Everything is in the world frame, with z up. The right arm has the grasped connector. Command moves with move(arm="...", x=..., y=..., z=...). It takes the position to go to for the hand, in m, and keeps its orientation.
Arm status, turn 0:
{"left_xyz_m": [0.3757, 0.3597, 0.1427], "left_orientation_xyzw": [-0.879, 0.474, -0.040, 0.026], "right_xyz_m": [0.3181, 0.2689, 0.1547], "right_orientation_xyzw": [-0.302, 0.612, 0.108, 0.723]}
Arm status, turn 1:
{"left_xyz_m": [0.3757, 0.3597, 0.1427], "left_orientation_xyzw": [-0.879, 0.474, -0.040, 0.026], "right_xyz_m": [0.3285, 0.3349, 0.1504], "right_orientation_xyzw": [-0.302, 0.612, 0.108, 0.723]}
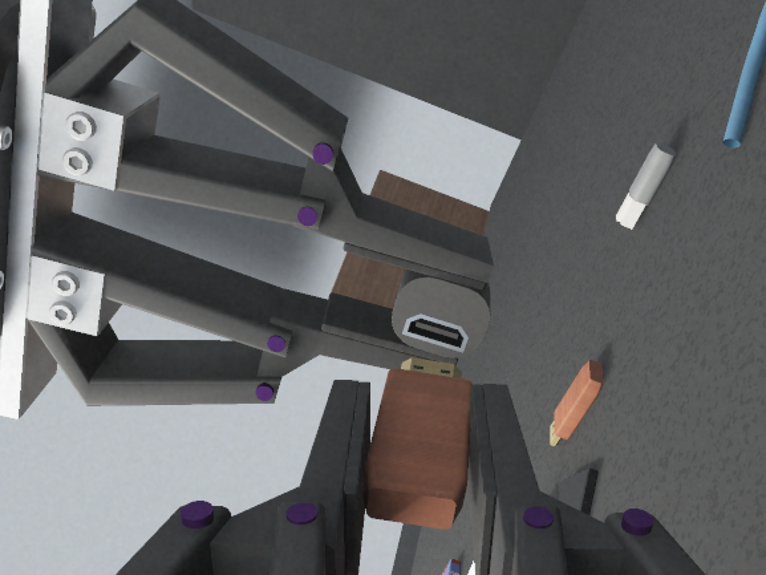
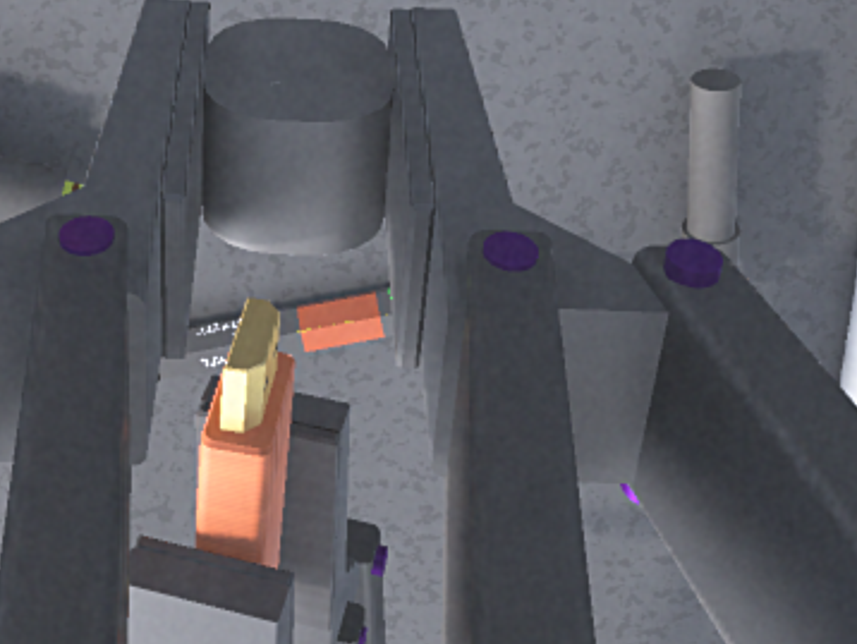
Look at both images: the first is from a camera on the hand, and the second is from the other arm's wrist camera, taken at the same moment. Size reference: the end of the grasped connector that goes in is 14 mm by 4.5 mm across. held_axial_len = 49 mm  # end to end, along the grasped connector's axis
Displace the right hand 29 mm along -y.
move(arm="right", x=0.3285, y=0.3059, z=0.1504)

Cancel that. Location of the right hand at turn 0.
[0.3181, 0.2689, 0.1547]

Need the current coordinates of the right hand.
[0.3285, 0.3349, 0.1504]
